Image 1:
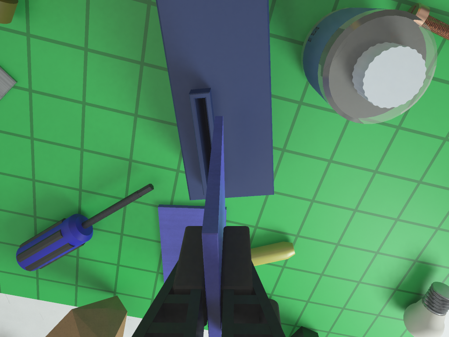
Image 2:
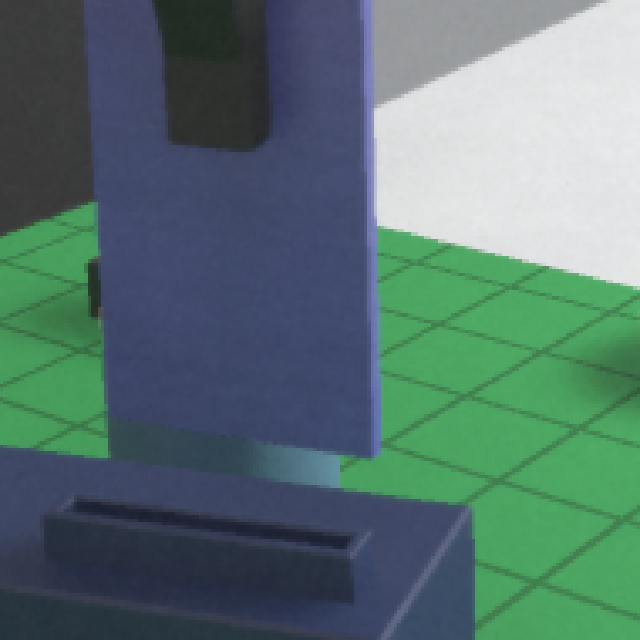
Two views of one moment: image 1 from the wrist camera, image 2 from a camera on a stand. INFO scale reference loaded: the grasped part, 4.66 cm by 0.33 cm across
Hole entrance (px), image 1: [206, 148]
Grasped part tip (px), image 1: [220, 166]
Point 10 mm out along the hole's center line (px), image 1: [204, 157]
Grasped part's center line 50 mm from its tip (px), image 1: [217, 240]
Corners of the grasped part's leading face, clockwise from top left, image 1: [215, 116], [223, 115], [225, 209], [218, 209]
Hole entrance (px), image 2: [205, 521]
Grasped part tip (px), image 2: [242, 434]
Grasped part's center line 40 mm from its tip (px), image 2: [232, 194]
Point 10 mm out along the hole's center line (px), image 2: [202, 463]
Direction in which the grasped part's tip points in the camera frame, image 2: [0.01, 0.96, 0.28]
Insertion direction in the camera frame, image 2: [0.01, 0.96, 0.30]
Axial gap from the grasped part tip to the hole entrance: 12 mm
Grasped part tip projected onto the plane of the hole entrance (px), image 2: [245, 505]
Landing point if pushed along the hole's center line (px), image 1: [221, 154]
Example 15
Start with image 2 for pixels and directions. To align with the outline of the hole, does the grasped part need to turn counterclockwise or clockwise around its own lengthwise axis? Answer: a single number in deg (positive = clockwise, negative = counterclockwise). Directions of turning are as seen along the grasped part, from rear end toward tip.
-4
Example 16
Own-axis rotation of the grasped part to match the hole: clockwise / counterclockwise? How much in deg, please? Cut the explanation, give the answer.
Counterclockwise, 4°
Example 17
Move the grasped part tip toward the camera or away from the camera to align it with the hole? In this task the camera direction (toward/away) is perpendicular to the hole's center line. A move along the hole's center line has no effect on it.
Toward
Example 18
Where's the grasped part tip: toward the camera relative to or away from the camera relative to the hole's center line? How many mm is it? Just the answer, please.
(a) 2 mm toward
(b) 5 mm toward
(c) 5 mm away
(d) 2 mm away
c
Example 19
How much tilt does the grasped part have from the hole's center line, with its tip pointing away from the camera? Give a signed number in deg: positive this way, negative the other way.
-1
